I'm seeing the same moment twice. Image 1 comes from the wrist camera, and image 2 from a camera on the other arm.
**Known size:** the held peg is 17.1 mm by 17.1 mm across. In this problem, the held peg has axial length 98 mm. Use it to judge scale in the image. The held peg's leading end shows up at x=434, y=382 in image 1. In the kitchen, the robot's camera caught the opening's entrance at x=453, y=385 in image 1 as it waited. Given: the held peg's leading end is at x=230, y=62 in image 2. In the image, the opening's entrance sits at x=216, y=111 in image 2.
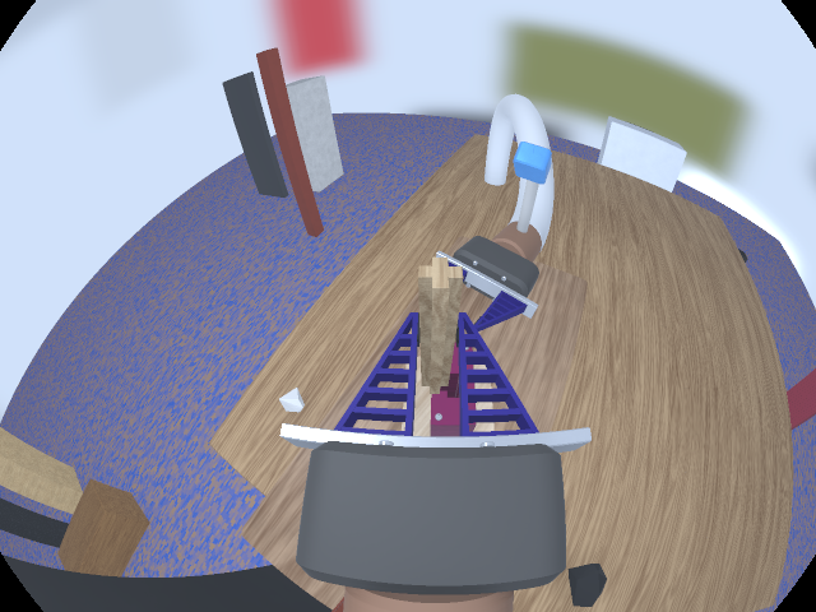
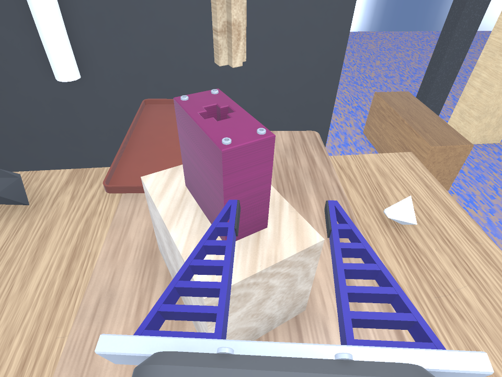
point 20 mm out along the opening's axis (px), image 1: x=455, y=373
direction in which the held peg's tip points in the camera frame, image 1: [0.05, 0.65, 0.76]
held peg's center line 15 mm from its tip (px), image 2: x=229, y=34
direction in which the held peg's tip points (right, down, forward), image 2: [-0.02, 0.75, 0.66]
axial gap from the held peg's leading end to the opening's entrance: 23.8 mm
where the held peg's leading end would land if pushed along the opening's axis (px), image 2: x=231, y=101
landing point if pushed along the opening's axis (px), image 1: x=434, y=395
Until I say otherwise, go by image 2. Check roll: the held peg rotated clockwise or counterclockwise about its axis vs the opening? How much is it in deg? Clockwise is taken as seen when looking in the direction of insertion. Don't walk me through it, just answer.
0 degrees
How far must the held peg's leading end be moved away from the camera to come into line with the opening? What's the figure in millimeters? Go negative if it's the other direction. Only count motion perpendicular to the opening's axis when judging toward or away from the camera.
-13.9
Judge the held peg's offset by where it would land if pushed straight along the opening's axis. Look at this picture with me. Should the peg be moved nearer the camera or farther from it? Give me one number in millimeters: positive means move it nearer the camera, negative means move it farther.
+13.9 mm
